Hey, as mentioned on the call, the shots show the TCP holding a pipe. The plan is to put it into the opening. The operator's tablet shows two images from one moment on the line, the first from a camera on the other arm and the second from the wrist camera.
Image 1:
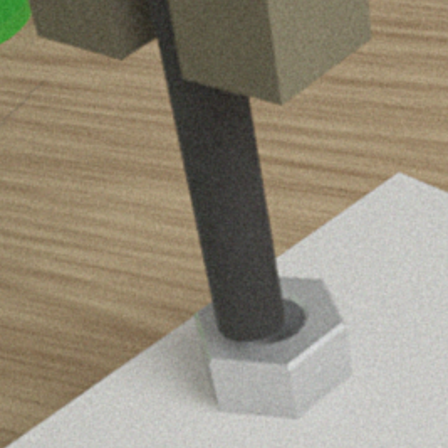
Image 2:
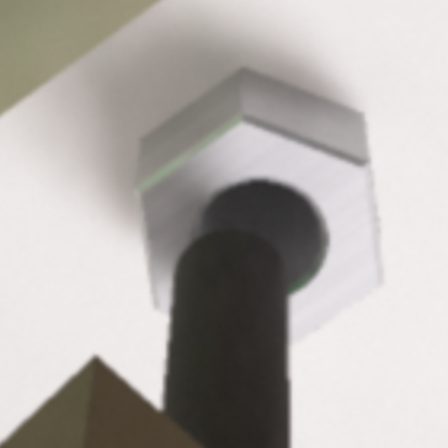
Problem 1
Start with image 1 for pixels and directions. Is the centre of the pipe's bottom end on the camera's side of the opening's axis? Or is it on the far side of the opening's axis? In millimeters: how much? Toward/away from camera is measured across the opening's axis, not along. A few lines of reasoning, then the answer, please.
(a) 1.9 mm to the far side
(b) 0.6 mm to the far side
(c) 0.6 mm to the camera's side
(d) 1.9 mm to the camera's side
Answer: Image 1: tip at [251, 319], opening at [268, 317]
Image 2: tip at [230, 281], opening at [259, 239]
Let g be the gap along the axis, d the offset away from image 1's camera, and s the offset to the right in image 1
s ≈ -1.8 mm
In image 1 it looks 0.2 mm out along the axis: 0.77 g + 0.63 d + 0.01 s = 0.2
In image 2 it looks 2.6 mm out along the axis: 0.48 g - 0.88 d - 0.02 s = 2.6
Solving: g = 1.8 mm, d = -1.9 mm
Answer: d
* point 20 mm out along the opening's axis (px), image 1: [240, 158]
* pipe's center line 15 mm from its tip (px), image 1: [228, 200]
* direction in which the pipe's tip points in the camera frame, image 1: [0.09, 0.80, 0.59]
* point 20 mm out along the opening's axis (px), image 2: [257, 423]
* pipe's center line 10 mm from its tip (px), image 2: [227, 370]
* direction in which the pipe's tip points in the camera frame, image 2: [0.03, -0.24, 0.97]
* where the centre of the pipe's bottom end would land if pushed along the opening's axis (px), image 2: [231, 267]
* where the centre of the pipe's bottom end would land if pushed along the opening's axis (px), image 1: [253, 332]
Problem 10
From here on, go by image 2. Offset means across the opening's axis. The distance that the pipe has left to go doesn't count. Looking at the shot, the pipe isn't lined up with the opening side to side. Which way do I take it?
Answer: Right
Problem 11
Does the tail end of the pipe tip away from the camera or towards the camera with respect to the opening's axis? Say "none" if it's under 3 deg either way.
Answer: none
